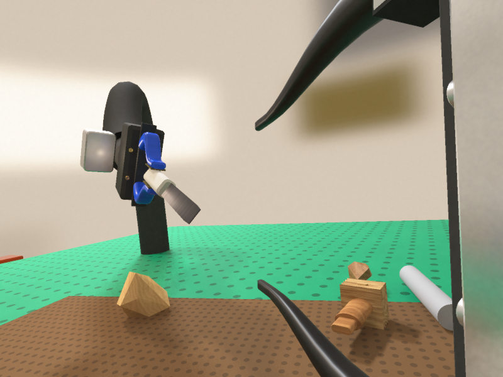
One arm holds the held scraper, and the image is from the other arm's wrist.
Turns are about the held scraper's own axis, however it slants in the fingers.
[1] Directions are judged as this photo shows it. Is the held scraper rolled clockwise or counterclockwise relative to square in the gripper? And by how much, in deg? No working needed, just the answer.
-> Clockwise, 32°
